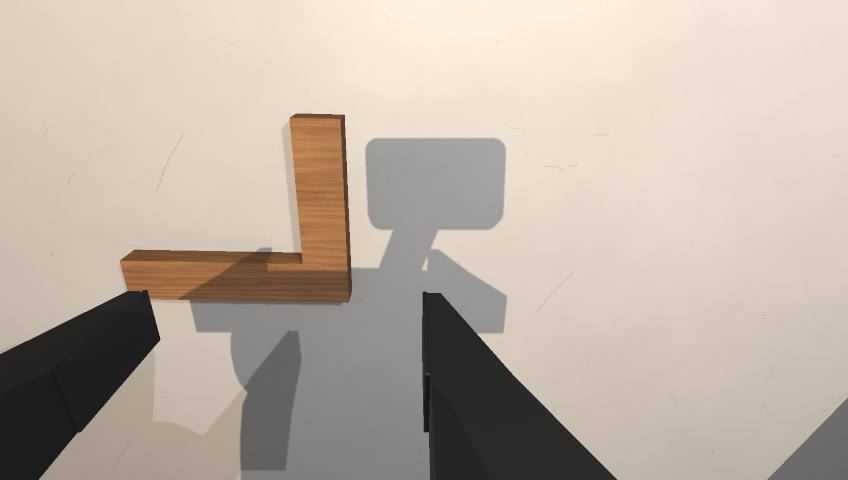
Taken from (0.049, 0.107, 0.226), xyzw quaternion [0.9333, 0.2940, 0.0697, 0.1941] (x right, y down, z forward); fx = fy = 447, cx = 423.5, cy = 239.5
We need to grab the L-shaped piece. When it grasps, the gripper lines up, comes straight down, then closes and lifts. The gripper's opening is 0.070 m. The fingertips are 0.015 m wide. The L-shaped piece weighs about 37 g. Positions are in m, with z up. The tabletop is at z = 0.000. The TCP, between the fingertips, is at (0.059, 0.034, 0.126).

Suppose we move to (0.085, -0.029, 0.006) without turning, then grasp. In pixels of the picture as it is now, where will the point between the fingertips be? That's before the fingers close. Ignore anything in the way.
(331, 297)

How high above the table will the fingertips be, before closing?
0.006 m

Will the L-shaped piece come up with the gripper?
No

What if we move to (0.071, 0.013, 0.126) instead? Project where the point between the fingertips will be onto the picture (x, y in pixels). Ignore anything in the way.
(290, 387)

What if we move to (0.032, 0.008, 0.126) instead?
(155, 335)

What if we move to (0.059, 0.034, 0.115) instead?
(299, 294)

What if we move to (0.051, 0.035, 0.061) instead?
(315, 210)

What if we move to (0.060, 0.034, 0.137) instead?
(283, 344)

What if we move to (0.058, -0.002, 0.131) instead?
(219, 416)

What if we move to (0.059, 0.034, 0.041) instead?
(339, 207)

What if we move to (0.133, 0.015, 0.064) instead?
(454, 348)
